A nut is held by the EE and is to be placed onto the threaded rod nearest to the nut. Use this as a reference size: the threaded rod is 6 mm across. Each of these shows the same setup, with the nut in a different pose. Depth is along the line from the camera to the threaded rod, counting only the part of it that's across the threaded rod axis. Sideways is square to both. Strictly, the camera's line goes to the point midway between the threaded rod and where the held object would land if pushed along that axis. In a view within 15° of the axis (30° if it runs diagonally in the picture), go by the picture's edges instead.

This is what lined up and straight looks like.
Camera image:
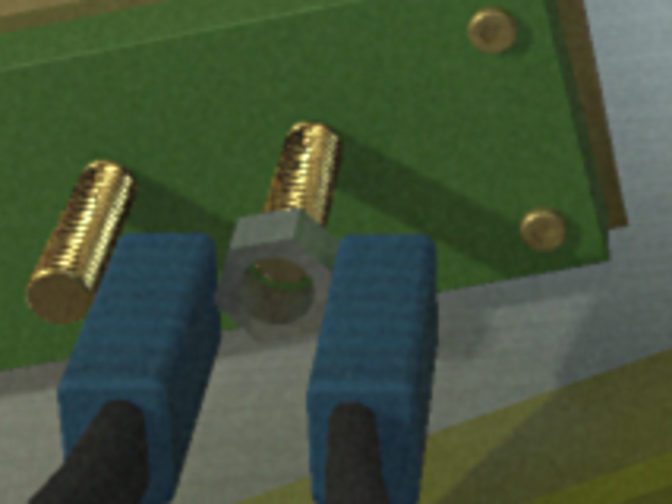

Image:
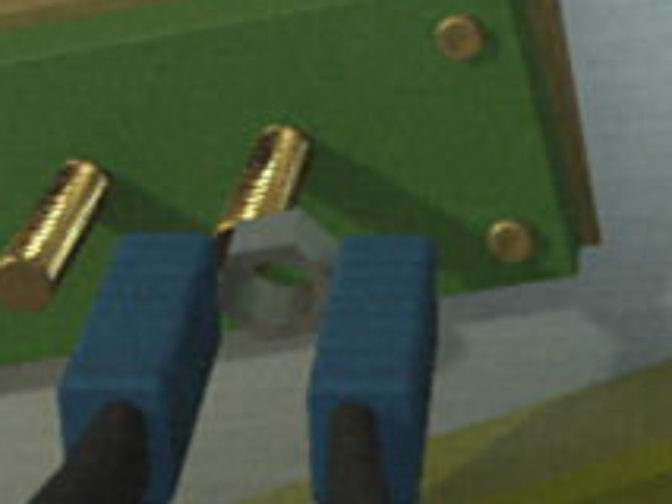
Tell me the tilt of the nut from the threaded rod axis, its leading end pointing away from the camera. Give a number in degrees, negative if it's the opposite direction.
-6.3

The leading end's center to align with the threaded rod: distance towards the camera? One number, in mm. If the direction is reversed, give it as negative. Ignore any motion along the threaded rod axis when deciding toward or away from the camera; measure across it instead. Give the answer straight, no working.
-2

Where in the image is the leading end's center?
(284, 255)

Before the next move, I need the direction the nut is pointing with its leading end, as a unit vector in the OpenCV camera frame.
[0.03, -0.42, 0.91]

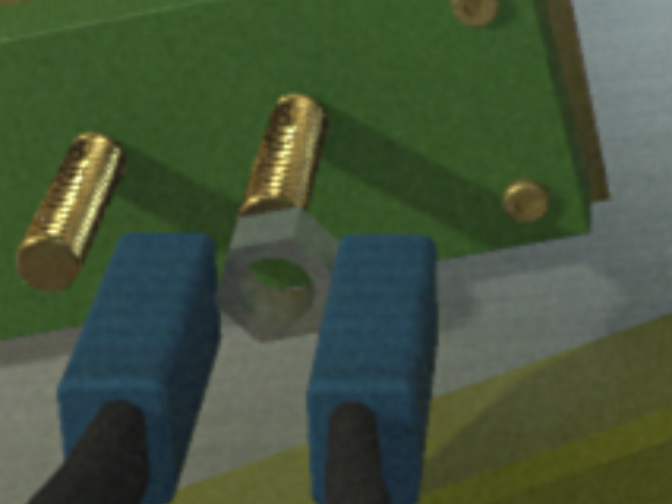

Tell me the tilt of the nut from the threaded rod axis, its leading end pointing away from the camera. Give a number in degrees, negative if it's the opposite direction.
0.0

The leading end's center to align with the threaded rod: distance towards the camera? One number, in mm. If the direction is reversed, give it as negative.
1

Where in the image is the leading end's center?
(284, 257)

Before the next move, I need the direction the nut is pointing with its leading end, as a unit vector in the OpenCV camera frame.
[0.02, -0.33, 0.94]

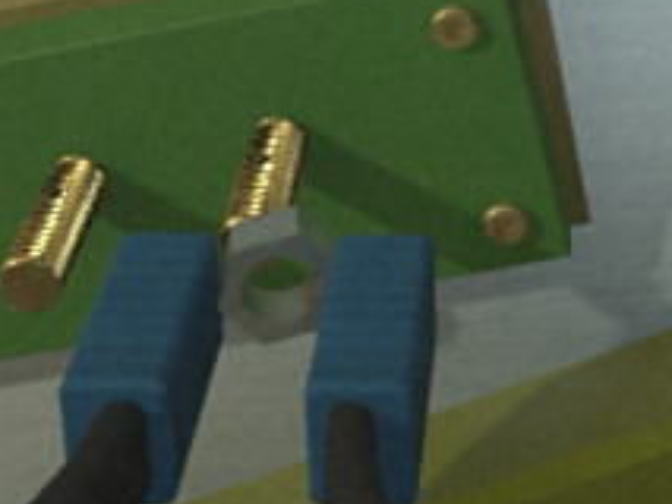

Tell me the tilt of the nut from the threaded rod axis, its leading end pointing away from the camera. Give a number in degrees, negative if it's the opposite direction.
3.8

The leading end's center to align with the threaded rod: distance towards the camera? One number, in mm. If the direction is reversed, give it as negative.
-2

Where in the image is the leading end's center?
(278, 258)

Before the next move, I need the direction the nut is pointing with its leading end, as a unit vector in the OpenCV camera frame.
[-0.17, -0.30, 0.94]

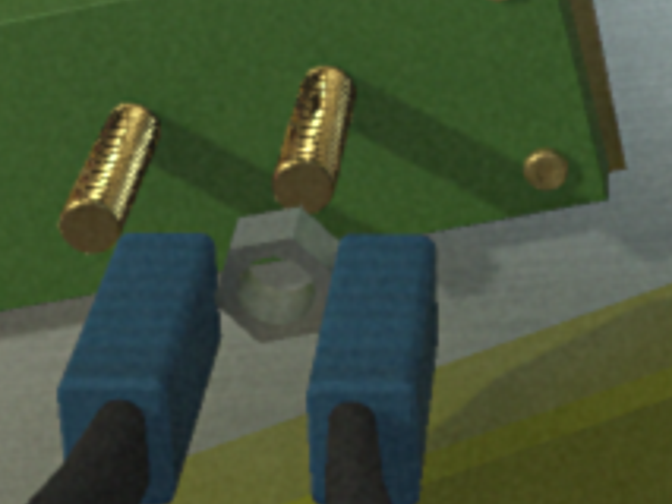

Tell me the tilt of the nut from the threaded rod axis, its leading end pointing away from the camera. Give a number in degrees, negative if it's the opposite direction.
0.1

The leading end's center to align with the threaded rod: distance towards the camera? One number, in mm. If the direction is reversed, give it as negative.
0

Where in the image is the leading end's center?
(284, 257)

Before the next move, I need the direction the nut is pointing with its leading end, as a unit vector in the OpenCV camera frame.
[0.02, -0.33, 0.94]

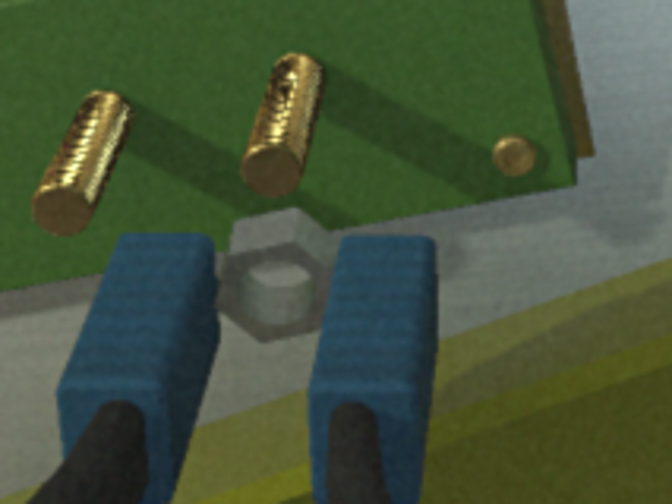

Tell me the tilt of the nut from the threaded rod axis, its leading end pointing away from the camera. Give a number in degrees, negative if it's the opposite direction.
-2.6

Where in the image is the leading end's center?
(281, 256)

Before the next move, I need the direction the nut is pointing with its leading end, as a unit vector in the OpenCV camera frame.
[-0.05, -0.39, 0.92]

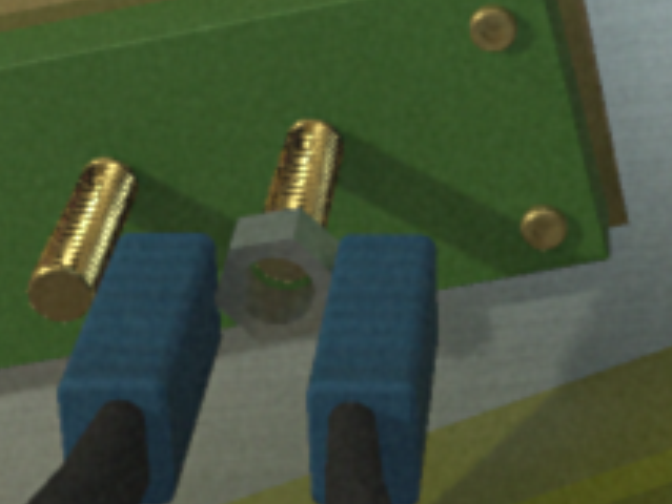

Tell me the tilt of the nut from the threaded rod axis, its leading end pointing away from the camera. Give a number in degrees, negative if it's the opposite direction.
-0.1

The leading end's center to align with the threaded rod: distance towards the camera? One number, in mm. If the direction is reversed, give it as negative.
0

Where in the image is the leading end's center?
(284, 257)

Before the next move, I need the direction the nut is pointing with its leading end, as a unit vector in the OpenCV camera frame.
[0.02, -0.33, 0.94]

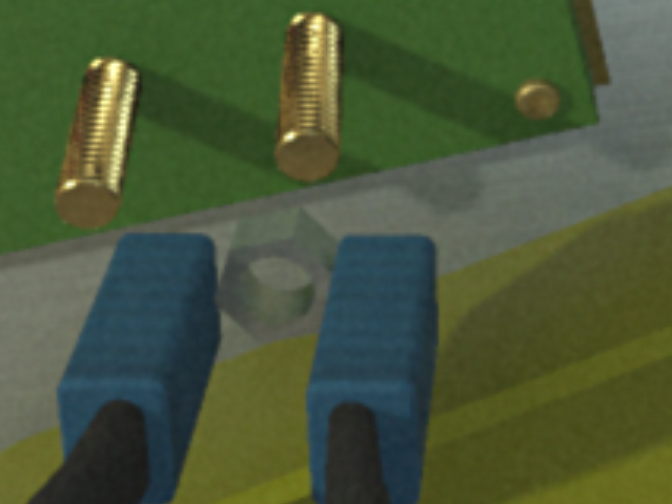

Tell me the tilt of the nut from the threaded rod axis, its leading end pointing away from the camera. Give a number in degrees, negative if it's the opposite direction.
8.4

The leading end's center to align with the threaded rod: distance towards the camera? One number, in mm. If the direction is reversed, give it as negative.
4

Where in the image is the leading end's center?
(284, 257)

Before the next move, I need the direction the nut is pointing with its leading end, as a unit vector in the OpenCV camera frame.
[0.02, -0.33, 0.94]
